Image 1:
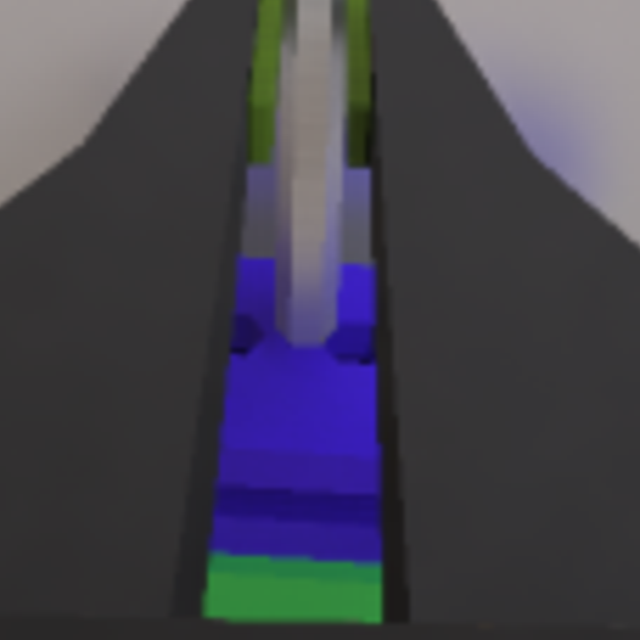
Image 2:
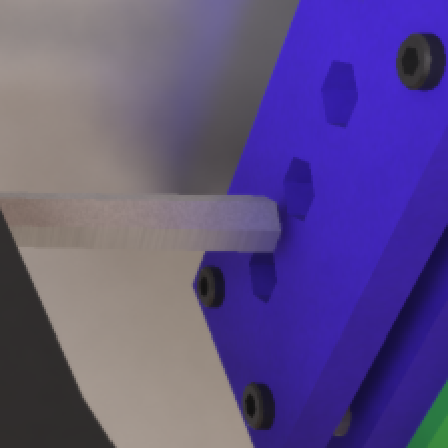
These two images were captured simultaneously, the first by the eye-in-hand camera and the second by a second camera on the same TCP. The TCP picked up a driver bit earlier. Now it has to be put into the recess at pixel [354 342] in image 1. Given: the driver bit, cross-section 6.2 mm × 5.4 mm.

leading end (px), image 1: (305, 329)
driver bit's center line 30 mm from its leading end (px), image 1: (313, 56)
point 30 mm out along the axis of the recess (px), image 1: (380, 71)
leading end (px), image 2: (272, 223)
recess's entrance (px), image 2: (298, 188)
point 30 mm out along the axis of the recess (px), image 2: (1, 173)
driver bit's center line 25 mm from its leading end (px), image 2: (28, 219)
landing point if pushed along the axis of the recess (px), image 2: (284, 224)
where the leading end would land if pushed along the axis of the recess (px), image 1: (304, 339)

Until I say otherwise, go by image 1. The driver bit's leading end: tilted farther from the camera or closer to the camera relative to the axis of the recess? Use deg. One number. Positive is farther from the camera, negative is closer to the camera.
0.2

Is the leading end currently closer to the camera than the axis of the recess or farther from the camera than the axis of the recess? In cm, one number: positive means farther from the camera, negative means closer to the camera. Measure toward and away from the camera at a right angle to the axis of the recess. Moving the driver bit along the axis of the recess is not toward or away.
0.0

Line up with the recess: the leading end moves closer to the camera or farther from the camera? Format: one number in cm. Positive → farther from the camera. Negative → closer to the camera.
0.0

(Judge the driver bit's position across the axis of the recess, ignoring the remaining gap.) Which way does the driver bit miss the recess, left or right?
left

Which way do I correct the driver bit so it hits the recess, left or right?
right
